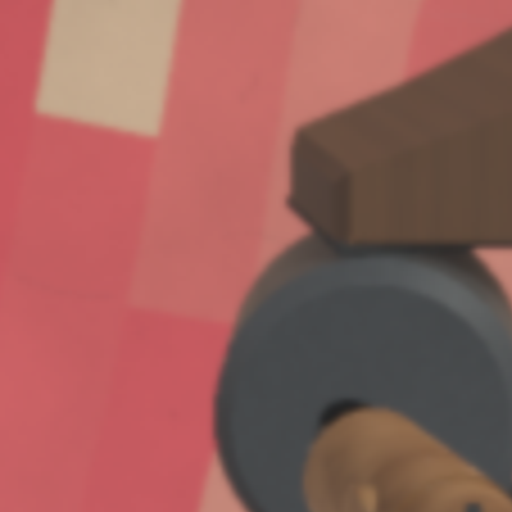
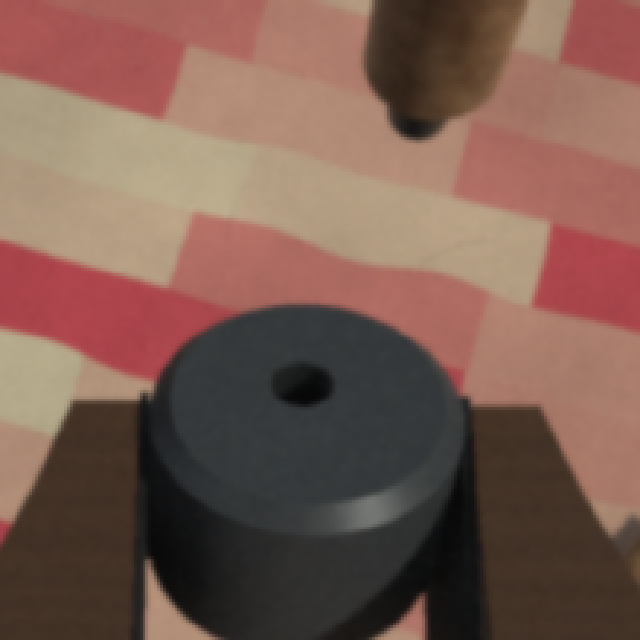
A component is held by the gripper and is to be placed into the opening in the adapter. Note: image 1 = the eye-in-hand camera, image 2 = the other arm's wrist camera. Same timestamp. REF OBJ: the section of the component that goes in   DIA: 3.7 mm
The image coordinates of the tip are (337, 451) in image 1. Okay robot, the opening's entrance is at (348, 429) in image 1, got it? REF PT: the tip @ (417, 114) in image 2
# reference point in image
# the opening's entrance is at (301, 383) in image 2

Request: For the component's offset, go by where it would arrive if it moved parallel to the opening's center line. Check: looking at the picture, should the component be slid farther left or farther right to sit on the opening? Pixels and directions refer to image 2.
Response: Farther left

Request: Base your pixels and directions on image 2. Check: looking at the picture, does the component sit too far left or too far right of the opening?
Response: Too far right

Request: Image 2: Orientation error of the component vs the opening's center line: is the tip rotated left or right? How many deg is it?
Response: Left, 3 deg

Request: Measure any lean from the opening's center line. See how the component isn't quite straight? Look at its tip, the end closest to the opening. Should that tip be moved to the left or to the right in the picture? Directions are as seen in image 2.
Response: Right

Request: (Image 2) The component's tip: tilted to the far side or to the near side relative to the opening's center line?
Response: Far side

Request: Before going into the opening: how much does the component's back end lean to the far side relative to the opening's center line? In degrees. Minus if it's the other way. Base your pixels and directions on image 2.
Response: -21
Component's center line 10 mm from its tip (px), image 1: (392, 496)
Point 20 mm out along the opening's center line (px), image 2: (330, 152)
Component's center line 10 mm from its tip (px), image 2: (447, 9)
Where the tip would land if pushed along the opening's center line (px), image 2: (371, 384)
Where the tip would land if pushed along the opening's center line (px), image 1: (348, 359)
